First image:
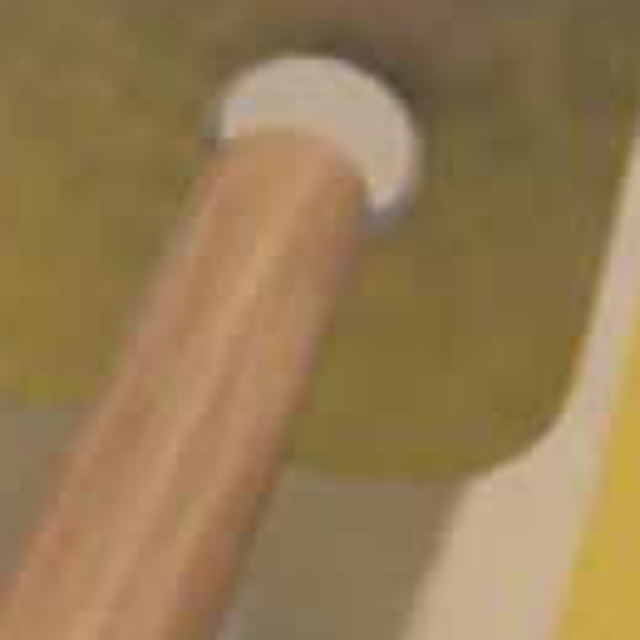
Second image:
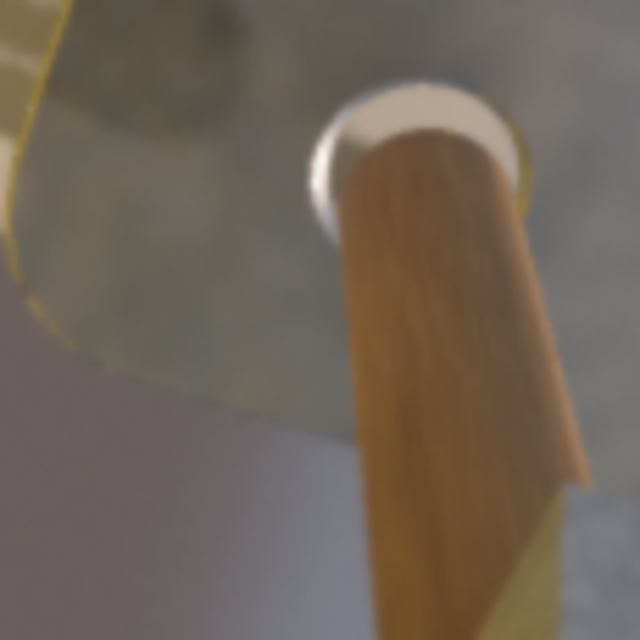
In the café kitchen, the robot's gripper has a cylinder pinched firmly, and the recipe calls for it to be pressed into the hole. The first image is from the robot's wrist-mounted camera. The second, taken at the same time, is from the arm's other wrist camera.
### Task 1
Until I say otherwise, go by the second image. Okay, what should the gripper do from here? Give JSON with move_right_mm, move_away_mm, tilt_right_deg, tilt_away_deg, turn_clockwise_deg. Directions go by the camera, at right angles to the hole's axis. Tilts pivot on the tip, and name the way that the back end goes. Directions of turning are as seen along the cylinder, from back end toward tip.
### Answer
{"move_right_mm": 0.1, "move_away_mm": 0.3, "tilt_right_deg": 0, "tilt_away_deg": 0, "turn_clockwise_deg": 0}
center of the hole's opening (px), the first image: (309, 151)
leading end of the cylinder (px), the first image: (282, 206)
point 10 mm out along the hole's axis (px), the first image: (272, 235)
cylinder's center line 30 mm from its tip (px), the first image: (149, 510)
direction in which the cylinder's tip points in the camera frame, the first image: [0.40, -0.55, 0.73]
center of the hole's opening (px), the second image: (423, 181)
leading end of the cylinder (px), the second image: (426, 212)
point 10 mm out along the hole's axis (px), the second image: (434, 241)
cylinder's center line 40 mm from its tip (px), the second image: (485, 541)
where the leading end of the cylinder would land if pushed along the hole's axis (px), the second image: (420, 176)
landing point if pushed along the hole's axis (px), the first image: (305, 155)
